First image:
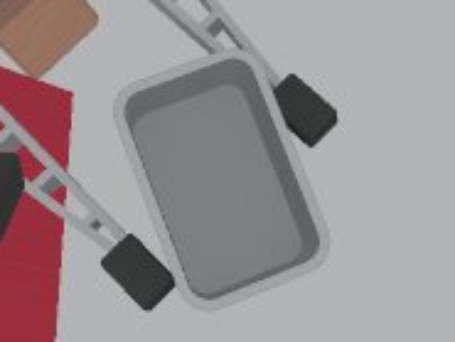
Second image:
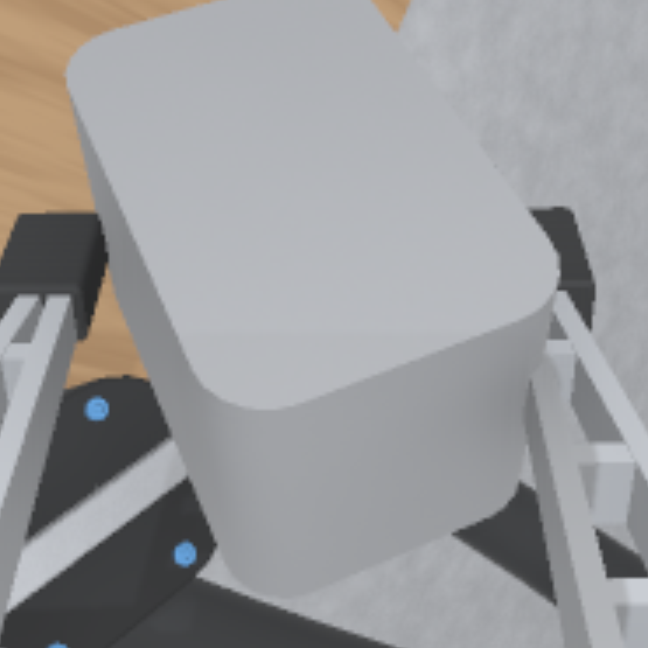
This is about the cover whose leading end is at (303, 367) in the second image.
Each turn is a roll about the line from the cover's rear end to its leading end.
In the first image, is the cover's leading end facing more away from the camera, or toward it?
toward

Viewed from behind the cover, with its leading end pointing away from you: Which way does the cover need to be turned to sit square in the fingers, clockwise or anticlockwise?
clockwise

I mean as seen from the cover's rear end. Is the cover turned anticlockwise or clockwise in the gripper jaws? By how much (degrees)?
anticlockwise, 24 degrees
